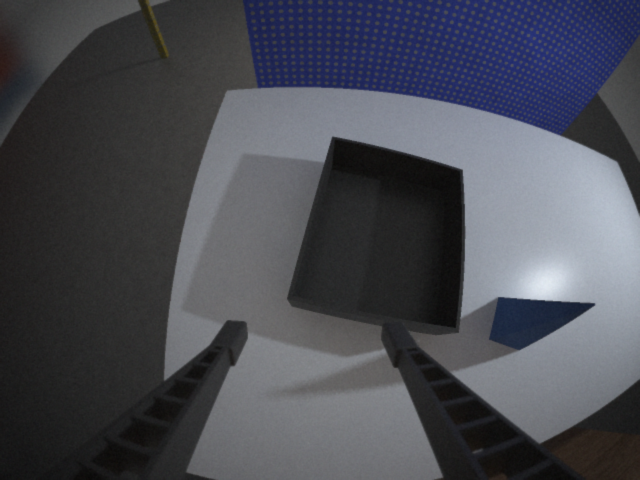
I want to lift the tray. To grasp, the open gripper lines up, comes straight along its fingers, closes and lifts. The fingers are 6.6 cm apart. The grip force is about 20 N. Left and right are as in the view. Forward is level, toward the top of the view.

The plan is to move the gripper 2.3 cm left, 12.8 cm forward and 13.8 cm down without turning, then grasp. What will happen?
It's held firmly, and lifts cleanly.
